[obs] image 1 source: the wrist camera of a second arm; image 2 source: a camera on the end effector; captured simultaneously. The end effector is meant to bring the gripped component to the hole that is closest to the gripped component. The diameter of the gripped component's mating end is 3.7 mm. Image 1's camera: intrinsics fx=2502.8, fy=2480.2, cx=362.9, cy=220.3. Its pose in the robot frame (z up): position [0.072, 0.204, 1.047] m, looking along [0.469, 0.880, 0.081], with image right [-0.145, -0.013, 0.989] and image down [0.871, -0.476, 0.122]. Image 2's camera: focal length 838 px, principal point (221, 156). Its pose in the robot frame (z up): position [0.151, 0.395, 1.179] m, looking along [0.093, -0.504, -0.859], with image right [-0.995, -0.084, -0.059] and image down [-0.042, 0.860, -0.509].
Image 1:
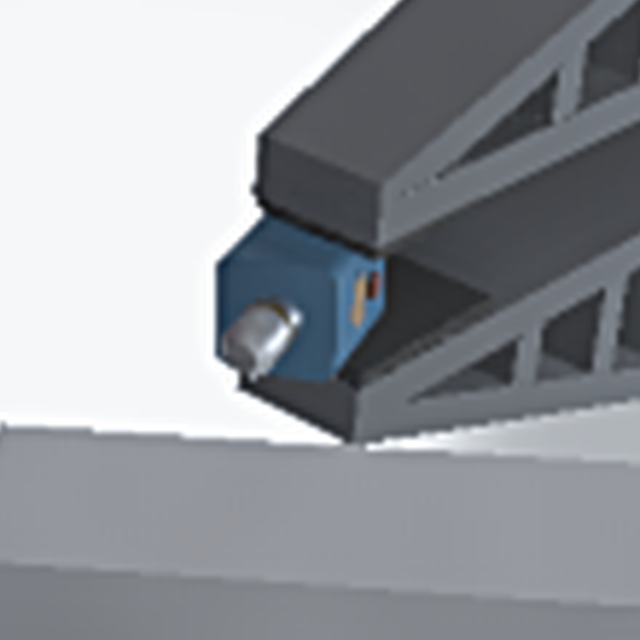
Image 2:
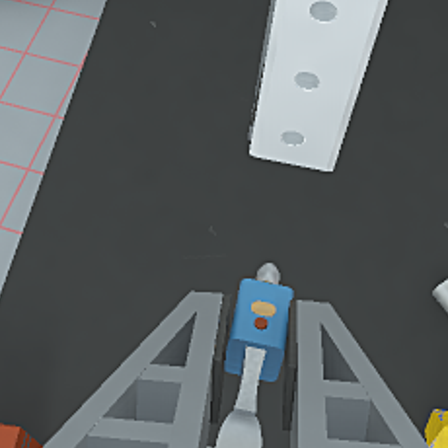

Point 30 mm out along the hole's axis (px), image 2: (266, 283)
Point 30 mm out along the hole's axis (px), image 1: (247, 340)

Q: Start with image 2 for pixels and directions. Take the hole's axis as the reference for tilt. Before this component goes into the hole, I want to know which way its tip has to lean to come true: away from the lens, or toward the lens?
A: Toward the lens
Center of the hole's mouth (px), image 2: (292, 138)
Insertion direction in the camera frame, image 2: [0.19, -0.79, 0.59]
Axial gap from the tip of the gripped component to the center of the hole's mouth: 26.9 mm
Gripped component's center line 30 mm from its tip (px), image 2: (240, 432)

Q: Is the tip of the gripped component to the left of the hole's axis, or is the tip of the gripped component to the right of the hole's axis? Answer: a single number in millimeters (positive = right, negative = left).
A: 0.1
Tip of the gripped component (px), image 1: (239, 359)
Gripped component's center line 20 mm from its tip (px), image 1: (332, 249)
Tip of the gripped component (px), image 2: (269, 267)
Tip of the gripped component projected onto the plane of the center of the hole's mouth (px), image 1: (173, 566)
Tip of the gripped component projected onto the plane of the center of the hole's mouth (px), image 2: (292, 139)
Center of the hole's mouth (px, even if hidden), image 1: (175, 567)

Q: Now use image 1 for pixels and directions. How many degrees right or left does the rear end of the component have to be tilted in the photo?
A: 11° left.
